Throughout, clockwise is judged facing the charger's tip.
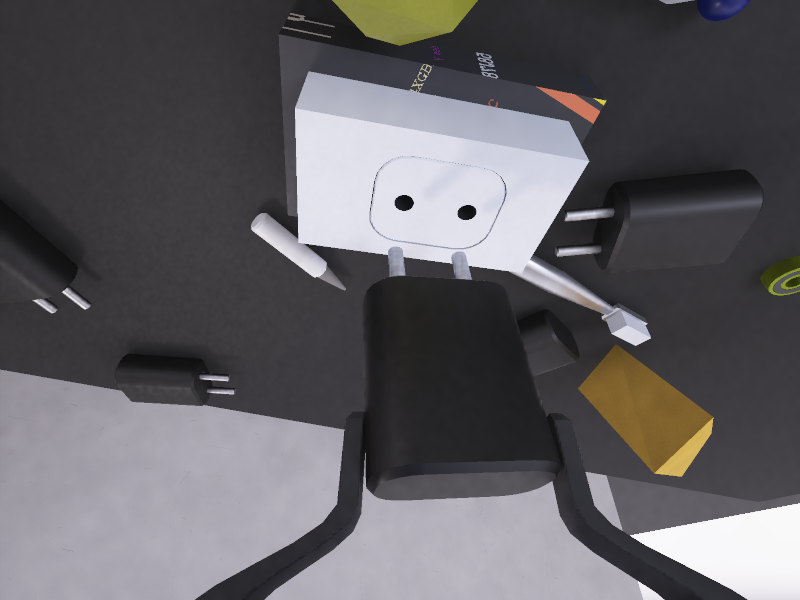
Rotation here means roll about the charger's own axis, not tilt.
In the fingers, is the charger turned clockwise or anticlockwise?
anticlockwise

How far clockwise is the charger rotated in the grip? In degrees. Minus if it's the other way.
-10
